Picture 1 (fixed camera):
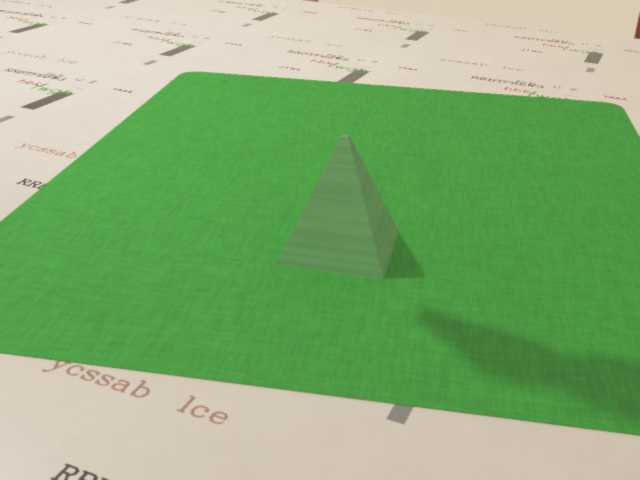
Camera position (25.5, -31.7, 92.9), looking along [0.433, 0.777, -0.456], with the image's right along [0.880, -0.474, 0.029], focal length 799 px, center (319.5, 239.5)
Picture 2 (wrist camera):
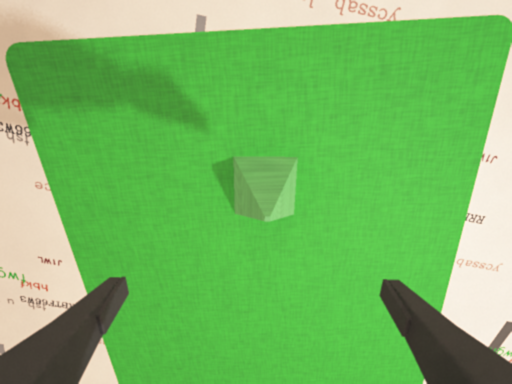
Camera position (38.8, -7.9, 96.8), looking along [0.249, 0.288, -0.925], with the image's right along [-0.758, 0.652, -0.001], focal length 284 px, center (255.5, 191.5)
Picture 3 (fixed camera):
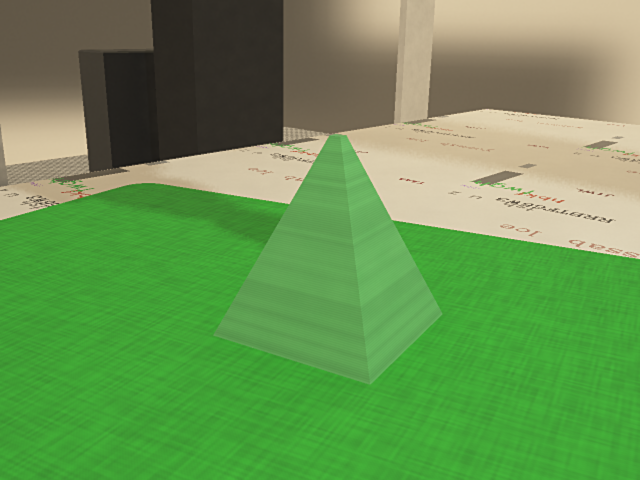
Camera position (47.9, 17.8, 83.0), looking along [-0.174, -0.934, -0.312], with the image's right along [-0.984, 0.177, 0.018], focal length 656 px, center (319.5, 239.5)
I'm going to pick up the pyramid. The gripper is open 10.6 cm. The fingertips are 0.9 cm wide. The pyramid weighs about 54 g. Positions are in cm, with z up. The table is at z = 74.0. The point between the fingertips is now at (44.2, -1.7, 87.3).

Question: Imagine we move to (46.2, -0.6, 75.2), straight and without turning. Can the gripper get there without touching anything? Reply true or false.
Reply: true

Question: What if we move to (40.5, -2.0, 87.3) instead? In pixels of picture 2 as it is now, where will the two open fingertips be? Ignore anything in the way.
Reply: (183, 230) and (459, 233)

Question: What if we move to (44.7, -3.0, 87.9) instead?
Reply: (87, 284) and (357, 286)

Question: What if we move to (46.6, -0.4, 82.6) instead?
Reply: (152, 266) and (325, 268)

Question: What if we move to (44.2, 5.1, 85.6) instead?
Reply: (239, 338) and (433, 340)

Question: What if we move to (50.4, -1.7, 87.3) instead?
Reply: (42, 353) and (266, 355)

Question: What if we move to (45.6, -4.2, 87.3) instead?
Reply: (58, 266) and (318, 268)

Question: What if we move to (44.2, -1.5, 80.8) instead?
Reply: (174, 217) and (341, 218)

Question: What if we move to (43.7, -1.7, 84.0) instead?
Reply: (160, 236) and (363, 238)
